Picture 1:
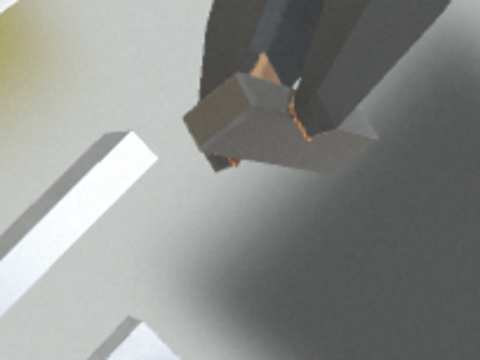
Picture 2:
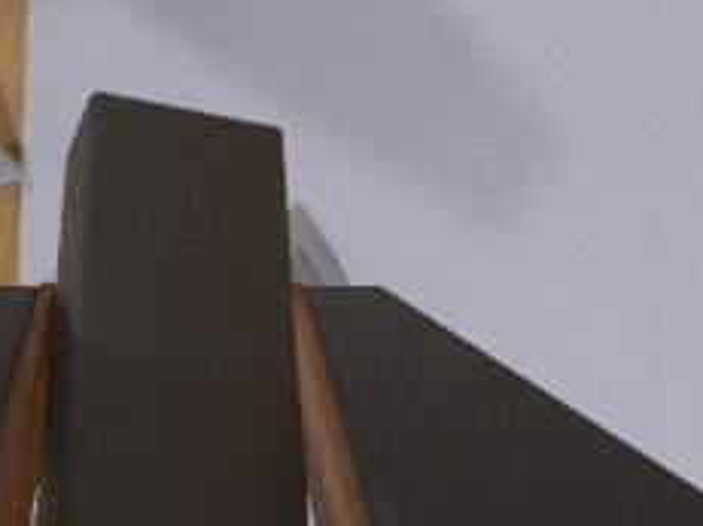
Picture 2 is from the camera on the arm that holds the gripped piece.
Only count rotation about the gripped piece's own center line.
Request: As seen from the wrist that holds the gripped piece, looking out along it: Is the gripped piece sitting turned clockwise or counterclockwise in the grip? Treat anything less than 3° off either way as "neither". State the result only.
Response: Clockwise
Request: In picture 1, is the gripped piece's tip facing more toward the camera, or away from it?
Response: Toward
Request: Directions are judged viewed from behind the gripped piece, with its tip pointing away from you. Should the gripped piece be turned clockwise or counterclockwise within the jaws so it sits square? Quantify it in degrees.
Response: Counterclockwise, 16°
